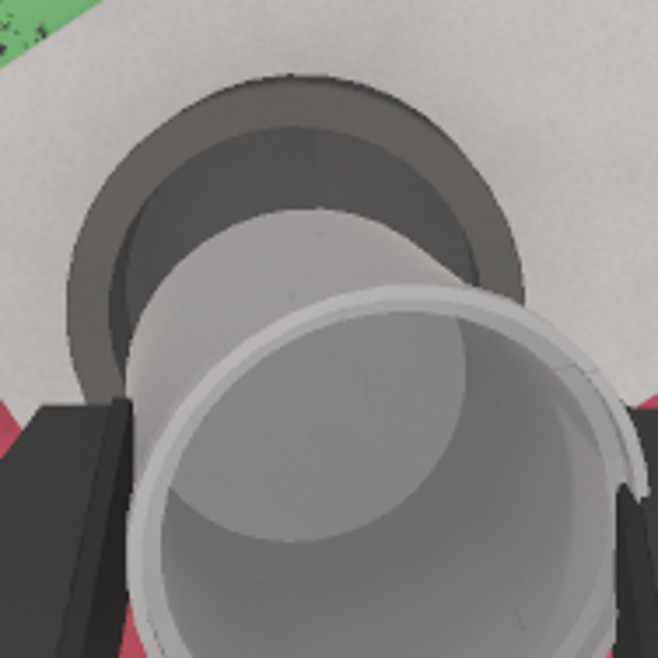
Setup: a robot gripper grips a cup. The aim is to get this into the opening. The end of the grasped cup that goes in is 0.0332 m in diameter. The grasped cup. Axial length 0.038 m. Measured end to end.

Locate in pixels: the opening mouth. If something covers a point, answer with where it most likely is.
(295, 313)
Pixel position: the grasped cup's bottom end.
(302, 381)
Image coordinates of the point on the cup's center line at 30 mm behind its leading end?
(373, 502)
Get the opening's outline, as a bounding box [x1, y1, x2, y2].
[108, 127, 481, 494]
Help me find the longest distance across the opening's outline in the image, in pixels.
374 px
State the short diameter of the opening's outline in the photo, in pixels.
365 px
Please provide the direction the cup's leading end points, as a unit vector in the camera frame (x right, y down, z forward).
[-0.22, -0.20, 0.96]
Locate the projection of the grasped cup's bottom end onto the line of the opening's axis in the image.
(286, 371)
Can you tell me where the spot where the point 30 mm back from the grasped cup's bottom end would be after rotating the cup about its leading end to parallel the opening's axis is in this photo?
(292, 471)
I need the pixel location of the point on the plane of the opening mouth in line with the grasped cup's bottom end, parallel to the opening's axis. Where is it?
(309, 321)
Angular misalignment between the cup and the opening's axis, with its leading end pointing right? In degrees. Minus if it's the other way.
-12
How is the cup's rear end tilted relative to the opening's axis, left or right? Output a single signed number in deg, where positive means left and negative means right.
-12
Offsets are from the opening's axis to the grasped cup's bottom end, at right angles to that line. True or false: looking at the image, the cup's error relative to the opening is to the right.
True
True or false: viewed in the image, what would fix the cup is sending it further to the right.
False
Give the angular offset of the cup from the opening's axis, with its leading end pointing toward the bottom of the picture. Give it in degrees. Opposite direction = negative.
-5
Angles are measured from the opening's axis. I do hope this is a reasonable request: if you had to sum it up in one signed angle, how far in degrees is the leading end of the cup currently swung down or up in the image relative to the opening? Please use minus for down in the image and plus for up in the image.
+5°
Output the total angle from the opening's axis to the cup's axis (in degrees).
13 degrees
